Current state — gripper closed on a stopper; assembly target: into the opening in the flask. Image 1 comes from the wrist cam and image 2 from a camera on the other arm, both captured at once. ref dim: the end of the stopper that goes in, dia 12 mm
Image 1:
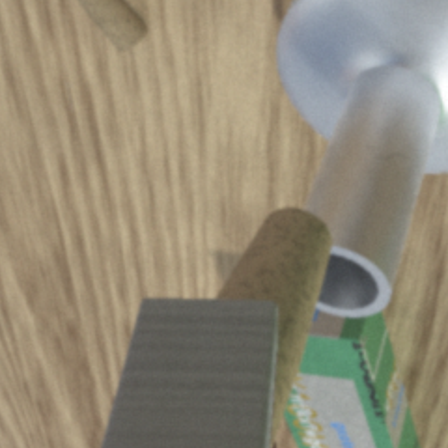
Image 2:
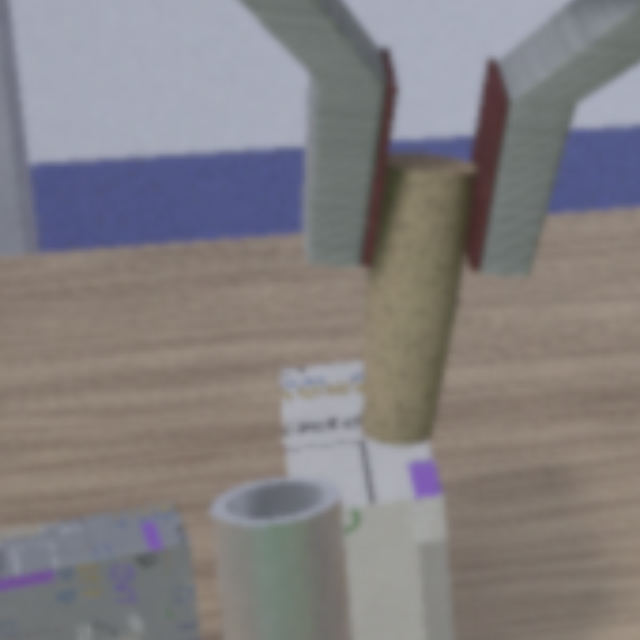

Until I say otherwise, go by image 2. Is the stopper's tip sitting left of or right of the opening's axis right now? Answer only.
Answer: Right
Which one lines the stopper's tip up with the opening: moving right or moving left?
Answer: Left
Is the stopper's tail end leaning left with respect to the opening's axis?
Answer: No
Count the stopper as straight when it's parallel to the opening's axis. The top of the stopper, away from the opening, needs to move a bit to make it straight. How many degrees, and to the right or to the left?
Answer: 10° to the left
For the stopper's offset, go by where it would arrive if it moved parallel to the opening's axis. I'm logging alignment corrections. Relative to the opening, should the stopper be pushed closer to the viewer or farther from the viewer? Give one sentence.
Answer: It should be pushed closer to the viewer.
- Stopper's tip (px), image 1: [297, 236]
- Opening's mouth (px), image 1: [335, 281]
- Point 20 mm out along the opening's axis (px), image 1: [292, 410]
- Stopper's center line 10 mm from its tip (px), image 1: [272, 292]
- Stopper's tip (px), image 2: [397, 434]
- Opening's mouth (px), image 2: [276, 500]
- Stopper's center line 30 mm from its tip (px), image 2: [421, 219]
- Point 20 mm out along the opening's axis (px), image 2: [263, 355]
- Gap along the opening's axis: 5.7 mm
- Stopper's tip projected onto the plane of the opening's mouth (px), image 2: [399, 473]
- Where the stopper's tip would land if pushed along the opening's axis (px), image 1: [310, 202]
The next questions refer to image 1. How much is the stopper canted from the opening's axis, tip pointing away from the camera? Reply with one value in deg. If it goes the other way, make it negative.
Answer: 10
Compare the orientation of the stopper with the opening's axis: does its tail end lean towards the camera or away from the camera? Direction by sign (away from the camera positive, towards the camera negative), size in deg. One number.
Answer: -10
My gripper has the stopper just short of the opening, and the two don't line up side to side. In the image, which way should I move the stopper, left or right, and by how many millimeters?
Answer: Right, 6.8 mm
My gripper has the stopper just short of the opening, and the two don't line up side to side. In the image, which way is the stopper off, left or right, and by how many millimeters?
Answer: Left, 6.8 mm
